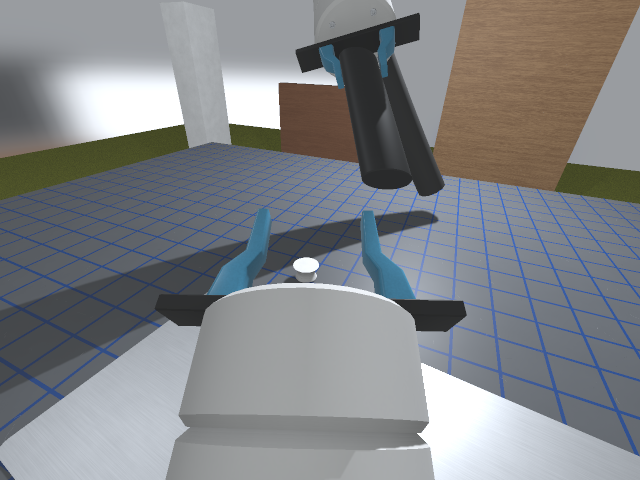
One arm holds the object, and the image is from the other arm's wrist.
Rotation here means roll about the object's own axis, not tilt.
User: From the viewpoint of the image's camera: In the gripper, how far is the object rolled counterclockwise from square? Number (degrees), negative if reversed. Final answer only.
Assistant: -29

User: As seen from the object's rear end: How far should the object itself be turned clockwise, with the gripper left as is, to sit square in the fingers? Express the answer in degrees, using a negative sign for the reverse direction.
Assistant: +29
